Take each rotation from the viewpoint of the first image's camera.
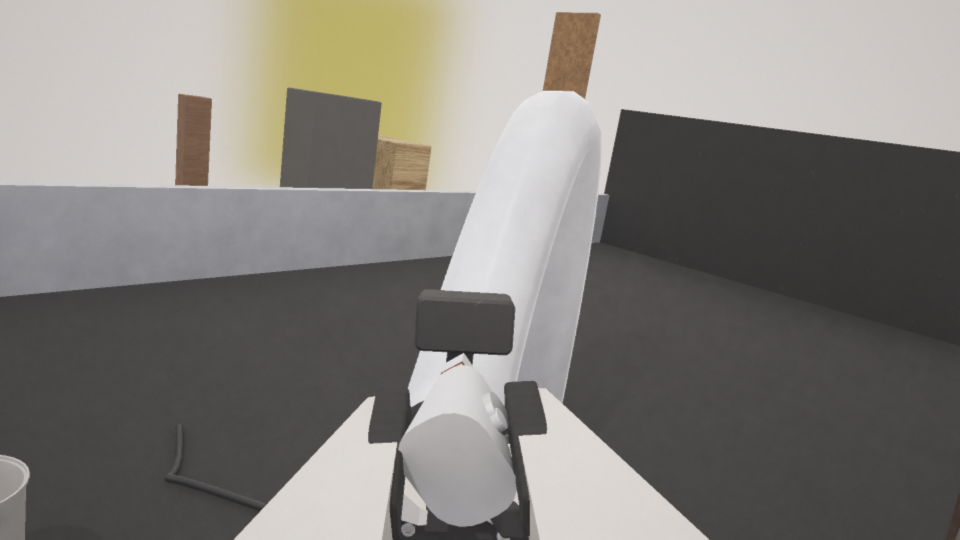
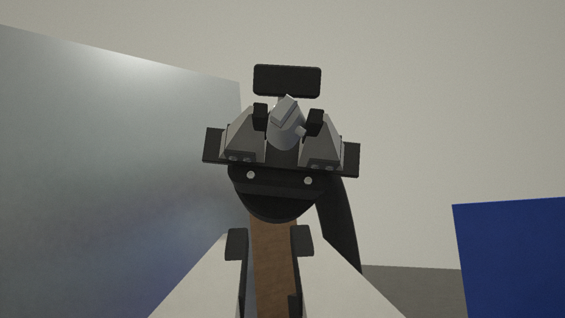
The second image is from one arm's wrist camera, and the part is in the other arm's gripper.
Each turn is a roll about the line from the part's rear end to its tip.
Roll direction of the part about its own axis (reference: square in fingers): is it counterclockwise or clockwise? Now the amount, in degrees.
counterclockwise, 29.4 deg
